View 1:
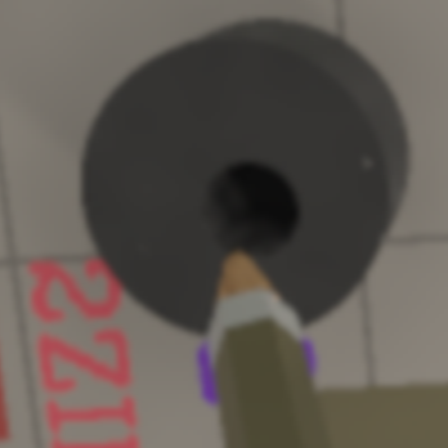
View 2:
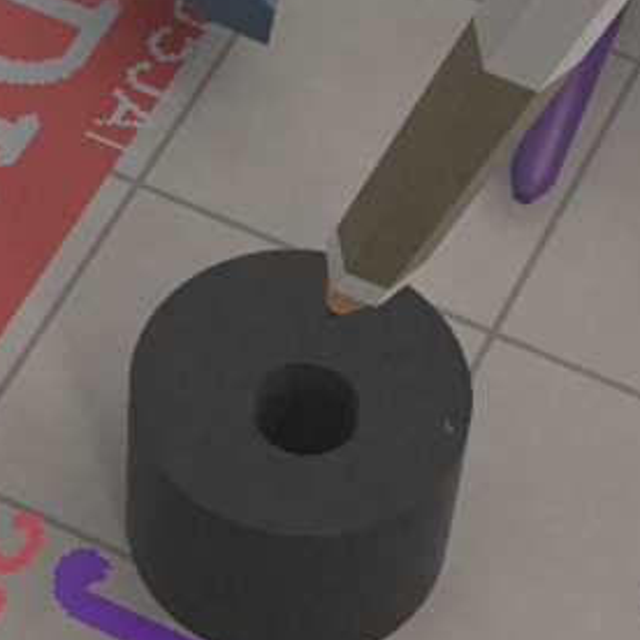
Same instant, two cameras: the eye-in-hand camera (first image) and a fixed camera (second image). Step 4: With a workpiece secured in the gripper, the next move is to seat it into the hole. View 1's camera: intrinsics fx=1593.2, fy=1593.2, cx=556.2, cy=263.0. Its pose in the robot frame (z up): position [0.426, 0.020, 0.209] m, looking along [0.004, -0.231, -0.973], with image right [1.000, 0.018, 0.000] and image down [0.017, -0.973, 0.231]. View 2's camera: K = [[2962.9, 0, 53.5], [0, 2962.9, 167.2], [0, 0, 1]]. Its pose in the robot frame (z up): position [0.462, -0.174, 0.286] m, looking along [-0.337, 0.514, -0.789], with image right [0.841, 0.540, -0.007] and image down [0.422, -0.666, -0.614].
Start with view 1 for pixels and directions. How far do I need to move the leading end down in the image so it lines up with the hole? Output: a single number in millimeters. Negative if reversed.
-0.1
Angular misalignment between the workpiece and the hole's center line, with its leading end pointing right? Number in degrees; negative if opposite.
-15
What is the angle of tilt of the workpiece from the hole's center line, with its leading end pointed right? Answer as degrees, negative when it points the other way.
-15
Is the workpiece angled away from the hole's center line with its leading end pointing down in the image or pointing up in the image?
Up
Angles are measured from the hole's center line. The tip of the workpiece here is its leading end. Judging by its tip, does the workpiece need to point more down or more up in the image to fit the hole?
down
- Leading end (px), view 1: (234, 246)
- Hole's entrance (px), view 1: (250, 210)
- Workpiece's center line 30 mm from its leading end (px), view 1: (265, 391)
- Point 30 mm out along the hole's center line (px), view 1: (193, 270)
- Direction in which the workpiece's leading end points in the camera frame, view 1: [-0.27, -0.44, 0.86]
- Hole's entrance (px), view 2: (305, 408)
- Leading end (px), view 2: (332, 313)
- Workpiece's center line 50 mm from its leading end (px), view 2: (444, 154)
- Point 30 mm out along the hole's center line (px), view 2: (324, 237)
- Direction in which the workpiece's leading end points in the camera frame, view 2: [-0.10, 0.31, 0.95]
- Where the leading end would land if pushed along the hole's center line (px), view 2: (320, 416)
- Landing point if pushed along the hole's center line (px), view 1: (266, 211)
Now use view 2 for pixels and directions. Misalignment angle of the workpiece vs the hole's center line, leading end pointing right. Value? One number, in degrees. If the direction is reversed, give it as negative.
-9
